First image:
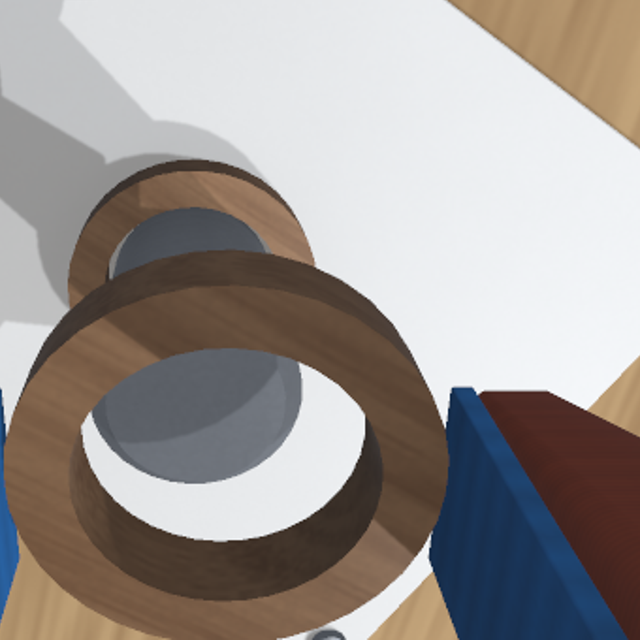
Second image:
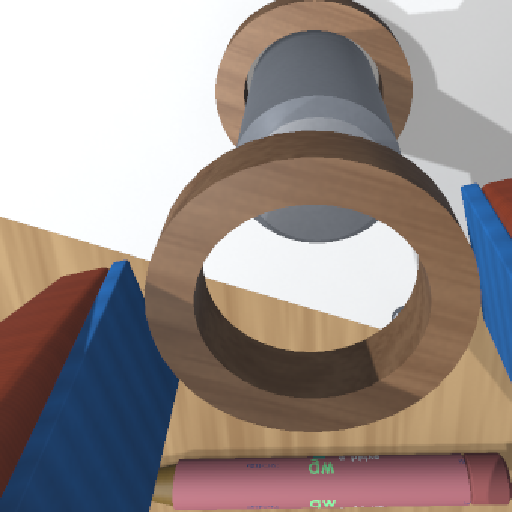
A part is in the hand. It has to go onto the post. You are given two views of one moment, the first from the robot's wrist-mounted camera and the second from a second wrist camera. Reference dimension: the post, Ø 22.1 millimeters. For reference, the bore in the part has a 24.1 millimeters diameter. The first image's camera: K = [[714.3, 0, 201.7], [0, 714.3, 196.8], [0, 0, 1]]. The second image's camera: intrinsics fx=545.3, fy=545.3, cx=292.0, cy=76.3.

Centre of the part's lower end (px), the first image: [223, 431]
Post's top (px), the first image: [196, 405]
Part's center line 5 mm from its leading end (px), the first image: [225, 472]
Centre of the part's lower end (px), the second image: [310, 267]
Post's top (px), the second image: [317, 182]
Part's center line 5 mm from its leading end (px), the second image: [311, 299]
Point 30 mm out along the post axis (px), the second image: [329, 398]
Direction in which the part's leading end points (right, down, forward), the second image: [0.00, -0.32, 0.95]
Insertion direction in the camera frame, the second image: [0.02, -0.36, 0.93]
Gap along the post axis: 10 mm
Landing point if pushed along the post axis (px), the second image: [309, 213]
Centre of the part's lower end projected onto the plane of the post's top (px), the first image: [218, 367]
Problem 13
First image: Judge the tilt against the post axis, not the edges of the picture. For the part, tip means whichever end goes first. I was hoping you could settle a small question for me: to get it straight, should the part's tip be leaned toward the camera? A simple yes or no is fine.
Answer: No
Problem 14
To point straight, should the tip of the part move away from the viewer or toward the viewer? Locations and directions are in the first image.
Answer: away
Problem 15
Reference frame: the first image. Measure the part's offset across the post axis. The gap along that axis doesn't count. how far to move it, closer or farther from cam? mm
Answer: farther, 4 mm
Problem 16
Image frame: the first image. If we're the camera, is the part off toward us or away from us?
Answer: toward us
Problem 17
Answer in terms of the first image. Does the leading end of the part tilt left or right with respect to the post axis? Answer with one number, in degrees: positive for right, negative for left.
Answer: 1
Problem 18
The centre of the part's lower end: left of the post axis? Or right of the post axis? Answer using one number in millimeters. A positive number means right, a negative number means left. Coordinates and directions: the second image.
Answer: -1
